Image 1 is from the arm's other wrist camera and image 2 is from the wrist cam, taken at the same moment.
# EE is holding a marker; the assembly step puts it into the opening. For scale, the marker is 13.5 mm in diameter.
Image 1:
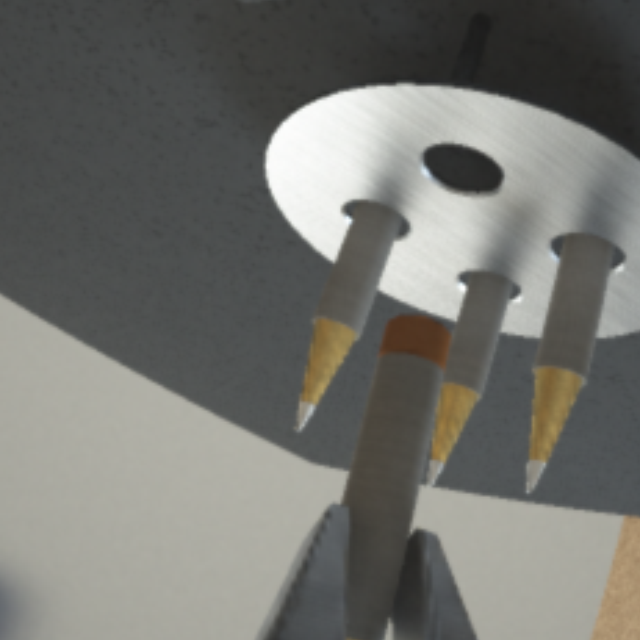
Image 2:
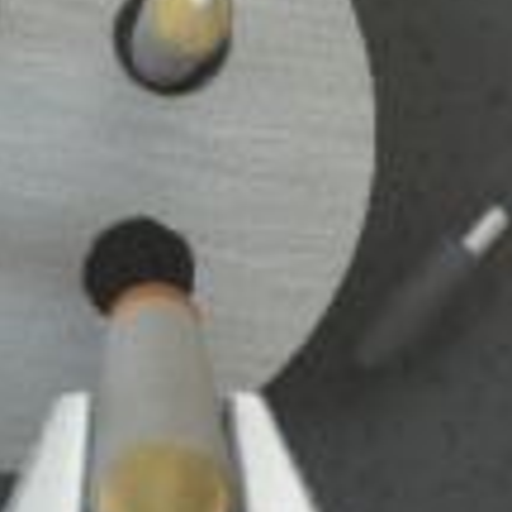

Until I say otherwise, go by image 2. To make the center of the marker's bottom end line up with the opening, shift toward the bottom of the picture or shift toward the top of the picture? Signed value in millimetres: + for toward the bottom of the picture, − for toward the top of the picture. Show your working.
Leading end at (153, 329), opening at (139, 275)
Gap along the axis ≈ 41.6 mm
Pushed straight in, it lands at (139, 299)
Its miss has a component of 24.7 px toward the bottom of the picture
Scale that way ≈ 5.7 px/mm
Offset = 24.7 / 5.7 = 4.3 mm
Answer: -4.3

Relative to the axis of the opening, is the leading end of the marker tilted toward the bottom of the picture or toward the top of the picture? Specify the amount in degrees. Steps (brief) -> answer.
Leading end at (153, 329)
50 mm back along its center line: (160, 452)
If it were straight, that would be at (184, 390)
The difference has a component of 62.6 px toward the bottom of the picture
At about 9.63 px/mm, that's 62.6 / 9.63 = 6.5 mm
Its rear end leans asin(6.5 / 50) = 7° that way, so its leading end points toward the top of the picture
Answer: 7 degrees up
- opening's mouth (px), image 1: (462, 171)
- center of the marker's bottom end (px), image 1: (419, 327)
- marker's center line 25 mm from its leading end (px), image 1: (393, 443)
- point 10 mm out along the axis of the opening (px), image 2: (142, 279)
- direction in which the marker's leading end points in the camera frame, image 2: [0.00, 0.04, 1.00]
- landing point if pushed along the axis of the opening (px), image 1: (471, 164)
